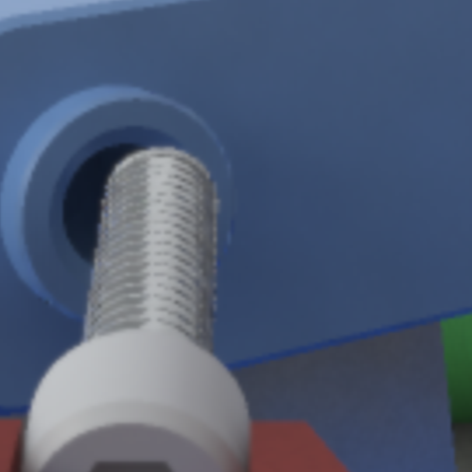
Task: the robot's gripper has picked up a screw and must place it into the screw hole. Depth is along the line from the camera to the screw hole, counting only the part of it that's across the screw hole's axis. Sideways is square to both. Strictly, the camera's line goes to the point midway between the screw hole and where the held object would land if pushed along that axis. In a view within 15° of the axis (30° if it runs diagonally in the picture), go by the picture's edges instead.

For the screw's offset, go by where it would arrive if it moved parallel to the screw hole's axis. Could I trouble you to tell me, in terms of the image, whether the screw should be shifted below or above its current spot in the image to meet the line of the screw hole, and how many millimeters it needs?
Below, 1.8 mm
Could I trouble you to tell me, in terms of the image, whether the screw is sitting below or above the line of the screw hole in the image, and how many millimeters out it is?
Above, 1.8 mm
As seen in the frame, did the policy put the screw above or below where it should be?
Above
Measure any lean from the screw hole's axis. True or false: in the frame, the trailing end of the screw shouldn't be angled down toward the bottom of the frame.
True
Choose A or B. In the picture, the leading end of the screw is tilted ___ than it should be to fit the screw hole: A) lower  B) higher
B
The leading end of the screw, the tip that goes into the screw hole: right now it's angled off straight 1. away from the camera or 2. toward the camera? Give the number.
1
